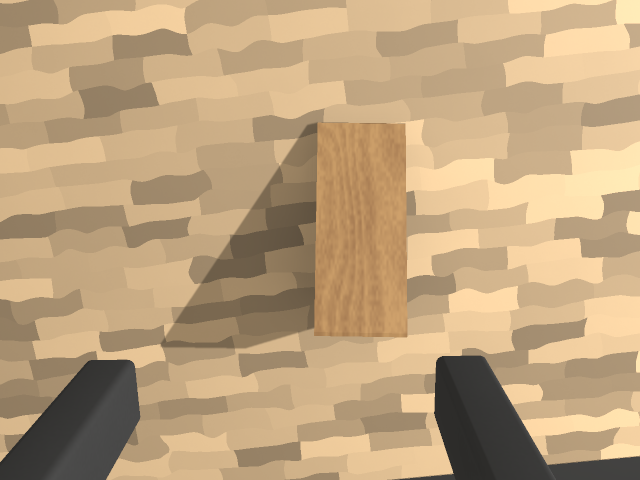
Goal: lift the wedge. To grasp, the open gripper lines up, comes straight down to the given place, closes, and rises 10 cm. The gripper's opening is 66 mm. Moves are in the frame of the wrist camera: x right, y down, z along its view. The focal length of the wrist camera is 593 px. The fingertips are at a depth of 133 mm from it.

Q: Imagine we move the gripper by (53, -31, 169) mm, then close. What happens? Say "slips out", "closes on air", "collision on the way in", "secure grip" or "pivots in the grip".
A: collision on the way in

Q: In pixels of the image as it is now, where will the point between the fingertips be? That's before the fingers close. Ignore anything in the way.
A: (409, 244)

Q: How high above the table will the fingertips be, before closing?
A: 10 mm
